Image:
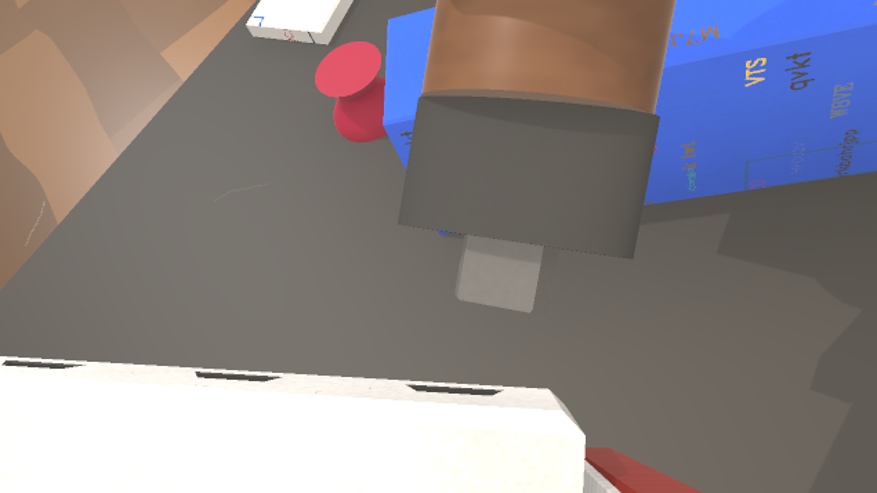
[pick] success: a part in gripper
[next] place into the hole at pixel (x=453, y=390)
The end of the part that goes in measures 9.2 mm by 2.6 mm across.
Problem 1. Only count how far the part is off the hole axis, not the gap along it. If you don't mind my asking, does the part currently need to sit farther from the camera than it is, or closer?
farther
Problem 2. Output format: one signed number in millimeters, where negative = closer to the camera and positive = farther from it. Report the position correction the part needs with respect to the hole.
14.7
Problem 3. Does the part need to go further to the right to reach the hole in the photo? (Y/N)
N
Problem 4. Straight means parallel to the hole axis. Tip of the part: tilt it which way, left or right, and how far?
7° to the right
